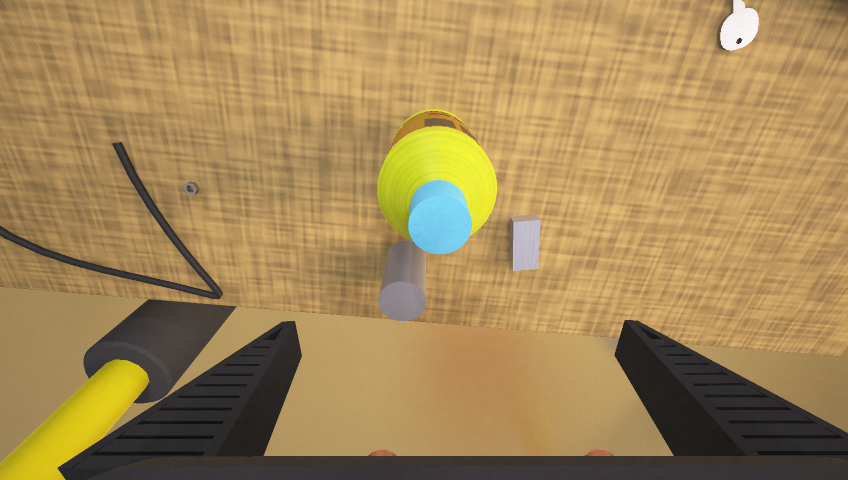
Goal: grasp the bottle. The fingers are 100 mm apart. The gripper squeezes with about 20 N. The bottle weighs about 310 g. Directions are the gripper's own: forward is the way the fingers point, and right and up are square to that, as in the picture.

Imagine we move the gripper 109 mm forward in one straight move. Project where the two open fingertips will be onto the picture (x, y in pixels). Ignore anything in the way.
[357, 212] and [528, 211]

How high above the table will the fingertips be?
105 mm

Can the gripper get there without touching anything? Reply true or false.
false

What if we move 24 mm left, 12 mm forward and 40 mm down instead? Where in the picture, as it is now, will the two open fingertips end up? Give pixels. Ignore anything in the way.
[264, 396] and [519, 395]

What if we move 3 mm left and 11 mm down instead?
[293, 365] and [601, 364]

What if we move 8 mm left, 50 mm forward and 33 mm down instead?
[326, 321] and [534, 321]
